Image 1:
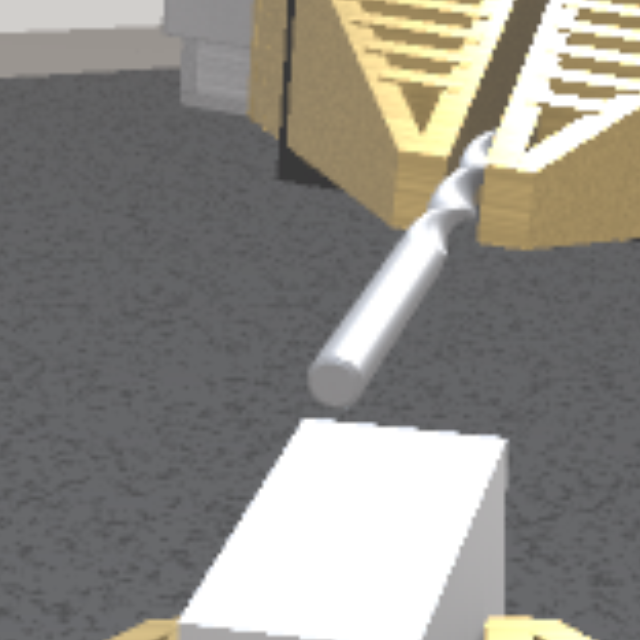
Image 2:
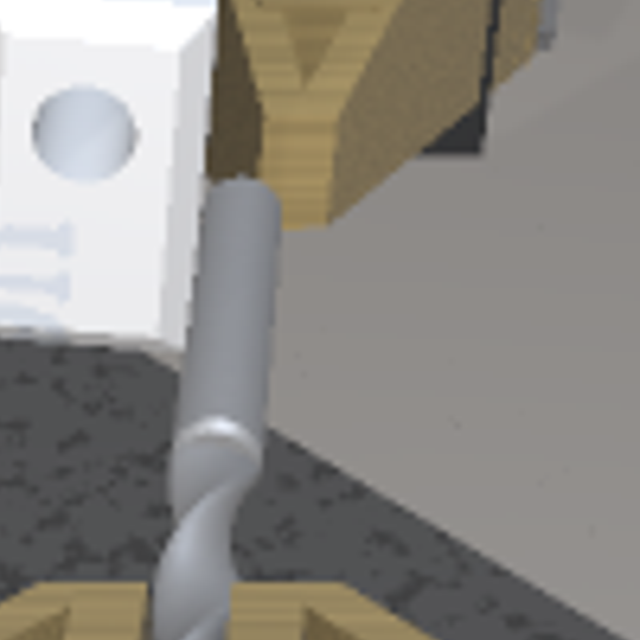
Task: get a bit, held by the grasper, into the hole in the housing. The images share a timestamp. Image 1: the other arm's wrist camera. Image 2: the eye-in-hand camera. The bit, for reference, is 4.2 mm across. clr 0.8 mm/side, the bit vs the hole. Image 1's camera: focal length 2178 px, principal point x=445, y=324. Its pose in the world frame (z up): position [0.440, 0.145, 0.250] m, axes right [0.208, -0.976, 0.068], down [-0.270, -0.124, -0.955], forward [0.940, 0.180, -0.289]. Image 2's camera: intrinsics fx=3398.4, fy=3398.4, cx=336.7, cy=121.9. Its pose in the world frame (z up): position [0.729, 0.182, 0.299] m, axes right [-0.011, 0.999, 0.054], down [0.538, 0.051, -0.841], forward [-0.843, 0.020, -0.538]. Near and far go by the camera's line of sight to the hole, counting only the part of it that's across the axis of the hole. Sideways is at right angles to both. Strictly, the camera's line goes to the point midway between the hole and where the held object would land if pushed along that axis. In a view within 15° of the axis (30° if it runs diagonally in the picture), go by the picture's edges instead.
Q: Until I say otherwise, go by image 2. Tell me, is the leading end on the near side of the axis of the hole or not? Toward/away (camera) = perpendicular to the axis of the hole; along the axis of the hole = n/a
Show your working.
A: Image 2: leading end at x=242, y=209, hole at x=84, y=134
Image 1: leading end at x=333, y=384, hole at x=412, y=517
Let g be the gap along the axis, d the offset away from image 2's camera, and s the offset to the right in image 2
s ≈ 8.8 mm
In image 2 it looks 2.5 mm out along the axis: 0.42 g + 0.9 d - 0.05 s = 2.5
In image 1 it looks 6.1 mm out along the axis: 0.53 g - 0.77 d - 0.35 s = 6.1
Solving: g = 13.2 mm, d = -2.9 mm
Final answer: Yes
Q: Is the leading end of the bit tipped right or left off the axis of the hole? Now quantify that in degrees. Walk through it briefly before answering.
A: Leading end at x=242, y=209
30 mm back along its center line: x=210, y=518
If it were straight, that would be at x=223, y=511
The difference has a component of 11.7 px left
At about 22.96 px/mm, that's 11.7 / 22.96 = 0.5 mm
Its back end leans asin(0.5 / 30) = 1° that way, so its leading end points right
Final answer: Right, 1 degree
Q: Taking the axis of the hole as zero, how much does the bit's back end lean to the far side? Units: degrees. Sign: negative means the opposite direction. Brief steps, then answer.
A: Leading end at x=242, y=209
30 mm back along its center line: x=210, y=518
If it were straight, that would be at x=223, y=511
The difference has a component of 8.9 px to the far side
At about 19.81 px/mm, that's 8.9 / 19.81 = 0.4 mm
Its back end leans asin(0.4 / 30) = 1° that way, so its leading end points to the near side
Final answer: 1
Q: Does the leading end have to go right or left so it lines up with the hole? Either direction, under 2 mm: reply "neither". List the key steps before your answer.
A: Leading end at x=242, y=209, hole at x=84, y=134
Gap along the axis ≈ 13.1 mm
Pushed straight in, it lands at x=249, y=105
Its miss has a component of 160.5 px right
Scale that way ≈ 18.14 px/mm
Offset = 160.5 / 18.14 = 8.8 mm
Final answer: Left
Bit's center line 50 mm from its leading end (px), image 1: x=484, y=160
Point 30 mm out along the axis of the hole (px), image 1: x=500, y=333
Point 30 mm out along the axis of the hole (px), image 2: x=39, y=399
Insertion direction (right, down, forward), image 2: [0.00, -0.41, 0.91]
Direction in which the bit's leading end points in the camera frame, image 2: [0.02, -0.43, 0.90]
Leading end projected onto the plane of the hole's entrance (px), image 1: x=281, y=468
